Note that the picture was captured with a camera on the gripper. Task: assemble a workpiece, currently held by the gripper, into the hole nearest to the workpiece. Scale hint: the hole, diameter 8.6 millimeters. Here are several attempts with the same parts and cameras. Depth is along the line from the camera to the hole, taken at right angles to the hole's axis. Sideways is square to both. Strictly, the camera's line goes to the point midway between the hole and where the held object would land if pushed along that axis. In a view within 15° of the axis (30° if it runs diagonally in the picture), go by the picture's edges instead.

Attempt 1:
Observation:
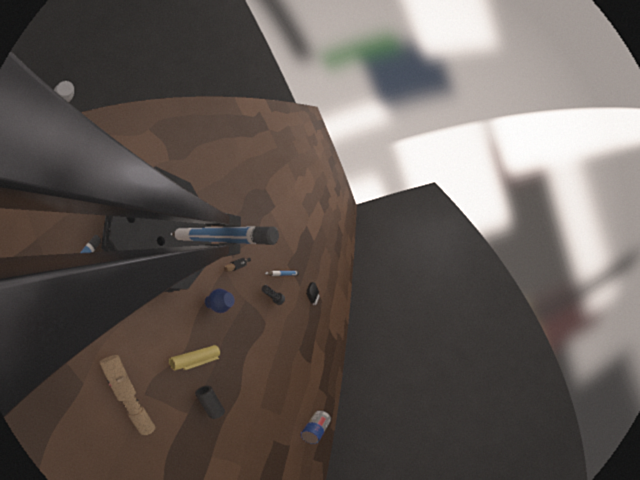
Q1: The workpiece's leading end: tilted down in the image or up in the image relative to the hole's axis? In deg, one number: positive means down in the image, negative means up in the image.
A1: -11
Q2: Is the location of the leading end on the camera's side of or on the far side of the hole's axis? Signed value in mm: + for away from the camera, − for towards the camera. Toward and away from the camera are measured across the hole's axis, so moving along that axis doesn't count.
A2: -1.8
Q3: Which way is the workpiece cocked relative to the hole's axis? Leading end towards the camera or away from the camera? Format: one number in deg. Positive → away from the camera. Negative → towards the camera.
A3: 14
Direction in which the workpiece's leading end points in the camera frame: [-0.88, -0.02, 0.47]

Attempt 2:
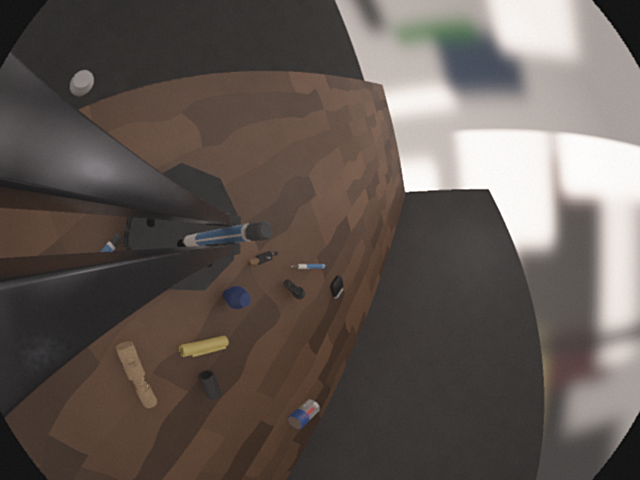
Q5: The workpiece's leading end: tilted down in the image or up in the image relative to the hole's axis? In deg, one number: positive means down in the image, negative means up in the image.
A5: 3
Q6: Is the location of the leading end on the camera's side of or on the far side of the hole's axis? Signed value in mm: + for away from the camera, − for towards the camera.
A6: -4.2
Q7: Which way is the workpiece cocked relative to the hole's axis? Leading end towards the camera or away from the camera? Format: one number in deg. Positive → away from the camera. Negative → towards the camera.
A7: 5
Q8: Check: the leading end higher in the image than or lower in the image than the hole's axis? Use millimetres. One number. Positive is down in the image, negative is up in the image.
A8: -1.8
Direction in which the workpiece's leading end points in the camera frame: [-0.81, 0.05, 0.59]
